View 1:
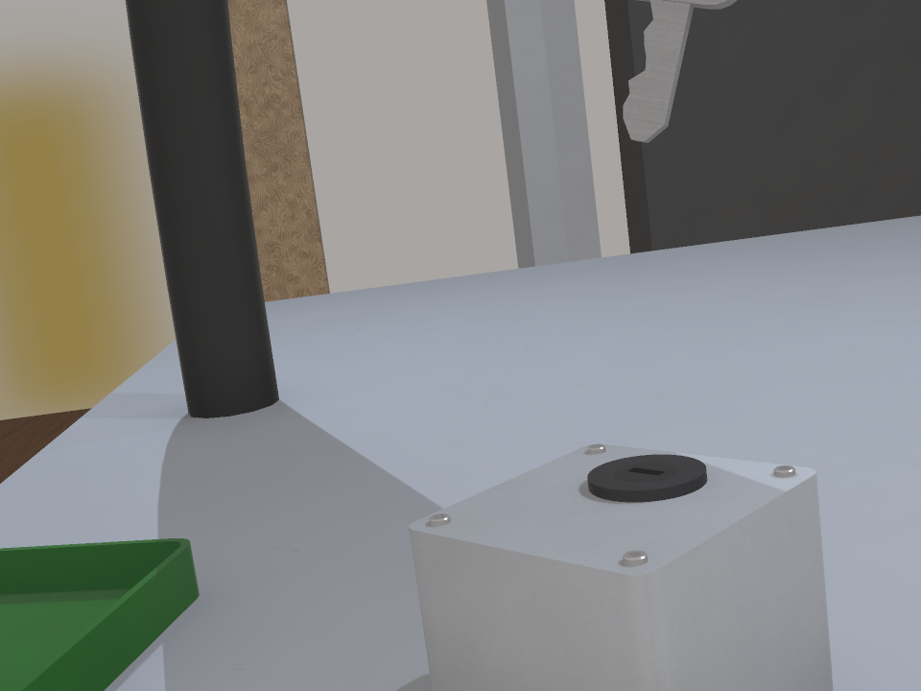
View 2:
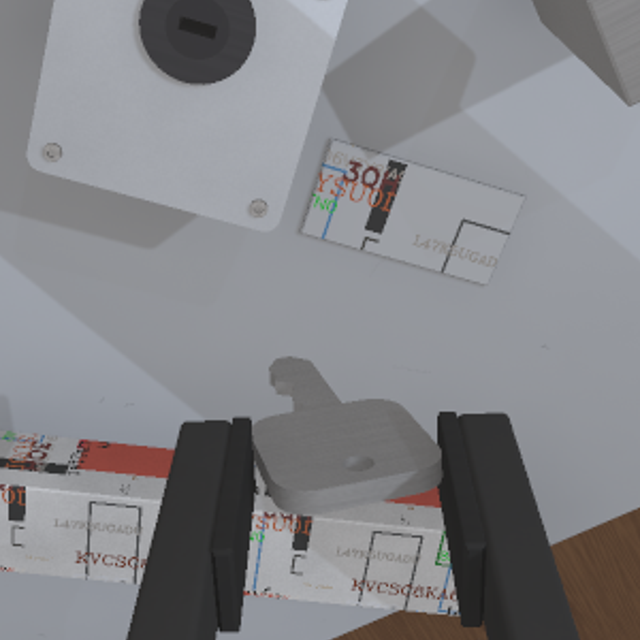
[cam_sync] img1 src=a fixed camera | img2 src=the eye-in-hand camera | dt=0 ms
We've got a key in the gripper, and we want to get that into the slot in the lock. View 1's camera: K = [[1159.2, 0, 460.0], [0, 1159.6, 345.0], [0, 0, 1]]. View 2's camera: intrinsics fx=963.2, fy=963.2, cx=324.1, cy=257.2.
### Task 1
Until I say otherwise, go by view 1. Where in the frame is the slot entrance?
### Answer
(646, 471)

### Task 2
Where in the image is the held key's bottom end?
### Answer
(639, 141)

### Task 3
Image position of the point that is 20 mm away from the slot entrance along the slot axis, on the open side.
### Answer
(636, 376)

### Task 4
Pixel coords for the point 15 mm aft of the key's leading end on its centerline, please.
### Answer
(660, 44)

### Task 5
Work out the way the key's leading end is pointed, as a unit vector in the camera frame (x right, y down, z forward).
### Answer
[-0.19, 0.97, 0.15]

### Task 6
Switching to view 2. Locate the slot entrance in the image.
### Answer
(197, 27)

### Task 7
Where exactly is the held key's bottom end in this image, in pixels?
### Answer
(283, 363)

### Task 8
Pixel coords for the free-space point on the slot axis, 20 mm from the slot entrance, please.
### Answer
(185, 50)

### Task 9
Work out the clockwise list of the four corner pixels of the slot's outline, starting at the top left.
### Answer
(180, 15), (217, 26), (214, 39), (177, 28)

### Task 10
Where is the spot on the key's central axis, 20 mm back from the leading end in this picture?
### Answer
(317, 413)

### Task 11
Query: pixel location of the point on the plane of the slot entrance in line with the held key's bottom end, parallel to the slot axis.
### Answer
(291, 206)

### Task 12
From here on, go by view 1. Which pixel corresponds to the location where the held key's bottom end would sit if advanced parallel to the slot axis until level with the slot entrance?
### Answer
(679, 547)

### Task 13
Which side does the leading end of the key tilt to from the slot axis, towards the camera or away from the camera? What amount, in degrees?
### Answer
4 deg towards

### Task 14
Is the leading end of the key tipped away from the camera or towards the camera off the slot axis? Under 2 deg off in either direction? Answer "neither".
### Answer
towards

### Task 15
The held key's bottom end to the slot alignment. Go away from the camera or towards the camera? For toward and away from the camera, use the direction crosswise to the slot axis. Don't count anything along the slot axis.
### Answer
away

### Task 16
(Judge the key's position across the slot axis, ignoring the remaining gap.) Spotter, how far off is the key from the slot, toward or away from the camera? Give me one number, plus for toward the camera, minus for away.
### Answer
+44 mm

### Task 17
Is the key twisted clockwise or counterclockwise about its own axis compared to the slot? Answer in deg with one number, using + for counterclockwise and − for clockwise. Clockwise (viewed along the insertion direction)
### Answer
+19

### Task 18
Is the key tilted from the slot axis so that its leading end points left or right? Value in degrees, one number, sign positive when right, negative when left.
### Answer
-18

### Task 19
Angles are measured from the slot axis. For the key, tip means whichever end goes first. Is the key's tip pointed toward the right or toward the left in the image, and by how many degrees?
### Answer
Toward the left, 18°

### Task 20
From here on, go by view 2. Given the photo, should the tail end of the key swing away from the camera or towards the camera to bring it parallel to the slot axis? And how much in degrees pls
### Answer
13 deg away
